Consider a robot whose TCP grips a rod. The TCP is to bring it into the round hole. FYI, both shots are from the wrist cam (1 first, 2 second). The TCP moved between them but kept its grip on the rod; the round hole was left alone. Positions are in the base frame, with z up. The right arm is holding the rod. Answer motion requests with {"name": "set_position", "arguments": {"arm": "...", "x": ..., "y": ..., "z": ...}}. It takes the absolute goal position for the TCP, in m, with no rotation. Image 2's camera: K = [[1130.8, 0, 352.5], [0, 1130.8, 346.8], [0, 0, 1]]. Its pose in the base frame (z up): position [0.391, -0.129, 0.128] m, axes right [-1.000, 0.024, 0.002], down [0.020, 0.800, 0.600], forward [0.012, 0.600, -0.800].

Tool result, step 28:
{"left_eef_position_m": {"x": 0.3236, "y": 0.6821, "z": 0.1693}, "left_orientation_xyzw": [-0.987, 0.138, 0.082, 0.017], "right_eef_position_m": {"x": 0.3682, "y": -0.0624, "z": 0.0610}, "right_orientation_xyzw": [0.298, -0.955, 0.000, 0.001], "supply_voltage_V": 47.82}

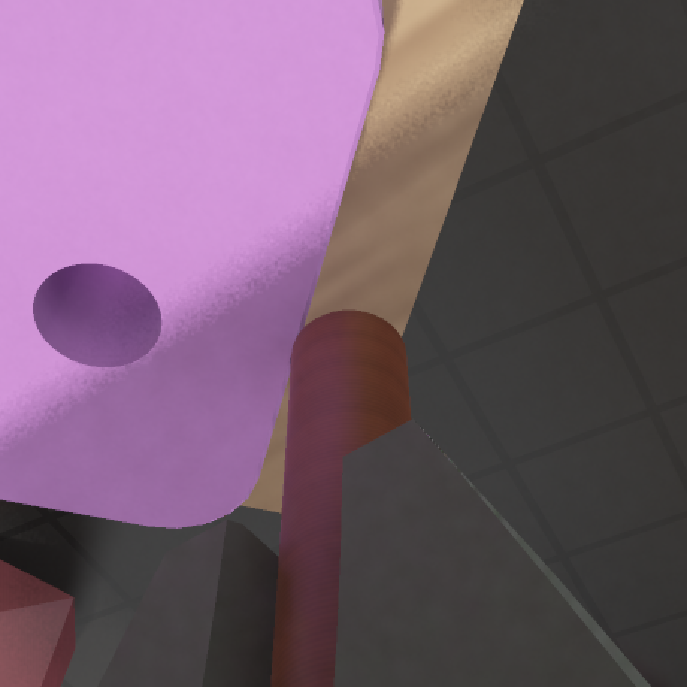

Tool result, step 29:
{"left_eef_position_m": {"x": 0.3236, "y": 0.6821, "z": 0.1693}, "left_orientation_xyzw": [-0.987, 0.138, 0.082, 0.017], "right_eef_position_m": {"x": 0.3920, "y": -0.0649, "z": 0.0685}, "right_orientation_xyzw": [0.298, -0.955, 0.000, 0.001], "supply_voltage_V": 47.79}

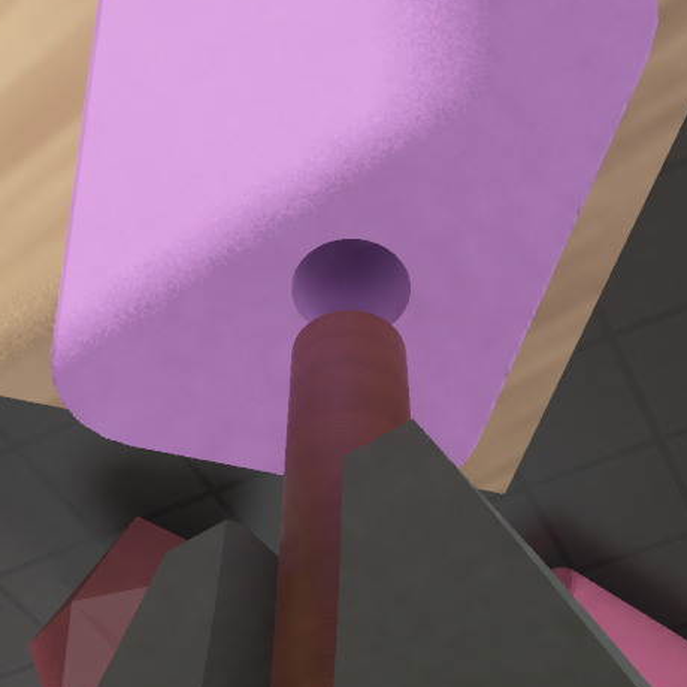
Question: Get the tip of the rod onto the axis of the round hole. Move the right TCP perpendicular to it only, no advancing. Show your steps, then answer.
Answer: Now at {"x": 0.3920, "y": -0.0649, "z": 0.0685}
Move by {"x": -0.0002, "y": -0.0001, "z": 0.0000}
x: 0.3920 - 0.0002 = 0.3918
y: -0.0649 - 0.0001 = -0.0650
z: 0.0685 + 0.0000 = 0.0685
Answer: {"name": "set_position", "arguments": {"arm": "right", "x": 0.3918, "y": -0.0650, "z": 0.0685}}
